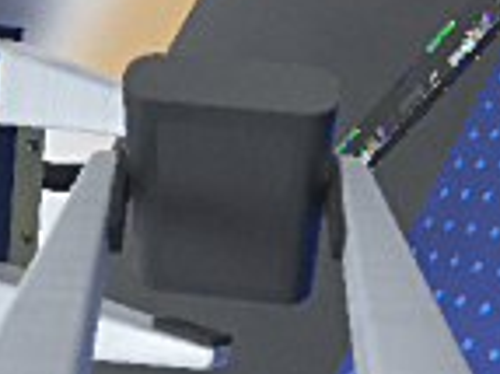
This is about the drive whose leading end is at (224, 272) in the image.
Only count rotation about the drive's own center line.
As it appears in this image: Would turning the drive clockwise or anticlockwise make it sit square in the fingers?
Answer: Anticlockwise
